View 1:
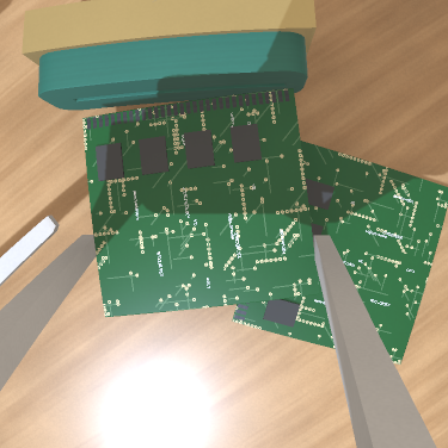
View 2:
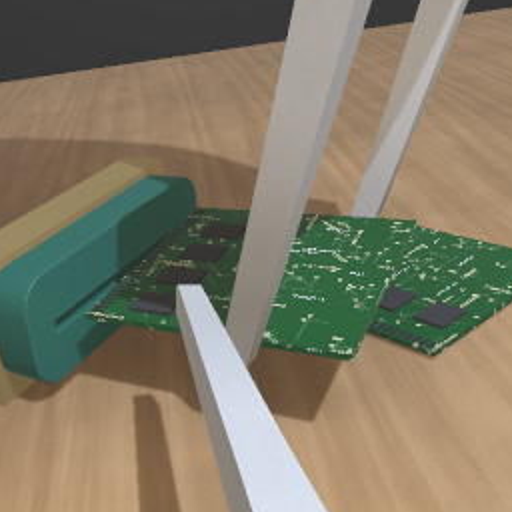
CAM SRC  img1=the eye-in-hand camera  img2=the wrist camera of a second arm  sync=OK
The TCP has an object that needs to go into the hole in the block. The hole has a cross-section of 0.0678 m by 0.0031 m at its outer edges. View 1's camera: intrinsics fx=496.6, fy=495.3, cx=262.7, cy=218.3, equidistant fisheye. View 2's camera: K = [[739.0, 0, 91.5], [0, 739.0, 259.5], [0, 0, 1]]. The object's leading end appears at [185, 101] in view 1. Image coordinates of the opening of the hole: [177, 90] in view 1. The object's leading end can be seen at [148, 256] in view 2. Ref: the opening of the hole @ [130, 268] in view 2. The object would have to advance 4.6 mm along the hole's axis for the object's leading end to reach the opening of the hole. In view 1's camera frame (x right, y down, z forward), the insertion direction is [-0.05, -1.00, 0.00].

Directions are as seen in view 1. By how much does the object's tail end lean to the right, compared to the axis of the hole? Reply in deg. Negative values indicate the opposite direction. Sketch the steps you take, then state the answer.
Leading end at [185, 101]
50 mm back along its center line: [204, 265]
If it were straight, that would be at [193, 266]
The difference has a component of 11.1 px to the right
At about 3.33 px/mm, that's 11.1 / 3.33 = 3.3 mm
Its tail end leans asin(3.3 / 50) = 4° that way, so its leading end points to the left
Answer: 4

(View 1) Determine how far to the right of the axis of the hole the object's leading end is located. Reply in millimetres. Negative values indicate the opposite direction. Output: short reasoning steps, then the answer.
Leading end at [185, 101], hole at [177, 90]
Gap along the axis ≈ 4.6 mm
Pushed straight in, it lands at [184, 87]
Its miss has a component of 7.6 px to the right
Scale that way ≈ 3.22 px/mm
Offset = 7.6 / 3.22 = 2.4 mm
Answer: 2.4

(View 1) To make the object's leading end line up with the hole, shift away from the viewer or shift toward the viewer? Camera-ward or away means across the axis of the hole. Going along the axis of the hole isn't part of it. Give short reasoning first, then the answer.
View 1: leading end at [185, 101], hole at [177, 90]
View 2: leading end at [148, 256], hole at [130, 268]
Let g be the gap along the axis, d the offset away from view 1's camera, and s the offset to the right in view 1
s ≈ 2.4 mm
In view 1 it looks 3.6 mm out along the axis: 0.97 g + 0.26 d = 3.6
In view 2 it looks -4.1 mm across the axis (down is positive): 0.93 d - 0.38 s = -4.1
Solving: g = 4.6 mm, d = -3.4 mm
Answer: away

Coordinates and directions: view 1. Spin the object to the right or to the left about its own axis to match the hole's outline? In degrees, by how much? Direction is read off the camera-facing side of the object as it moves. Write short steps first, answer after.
Across its leading end, its midline runs from [86, 117] to [289, 88]
Matched to the hole, that would run from [86, 117] to [289, 89]
So it's rolled about 1° to the left
Answer: right, 1 degree

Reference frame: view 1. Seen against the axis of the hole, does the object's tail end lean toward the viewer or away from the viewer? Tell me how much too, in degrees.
toward, 1 degree

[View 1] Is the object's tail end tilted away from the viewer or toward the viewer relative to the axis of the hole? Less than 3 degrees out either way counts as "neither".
neither
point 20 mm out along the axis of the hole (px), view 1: [179, 153]
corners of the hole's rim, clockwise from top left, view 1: [73, 99], [285, 83], [285, 85], [76, 101]
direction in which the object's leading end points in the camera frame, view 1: [-0.12, -0.99, 0.00]
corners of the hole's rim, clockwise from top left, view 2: [55, 321], [188, 218], [189, 227], [57, 332]
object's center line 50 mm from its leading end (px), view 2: [332, 275]
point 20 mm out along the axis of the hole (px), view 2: [194, 278]
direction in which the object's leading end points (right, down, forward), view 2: [-0.84, -0.09, 0.53]
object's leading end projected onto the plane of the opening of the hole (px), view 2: [134, 254]

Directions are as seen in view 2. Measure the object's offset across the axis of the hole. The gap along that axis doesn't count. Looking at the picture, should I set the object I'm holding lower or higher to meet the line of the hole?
lower
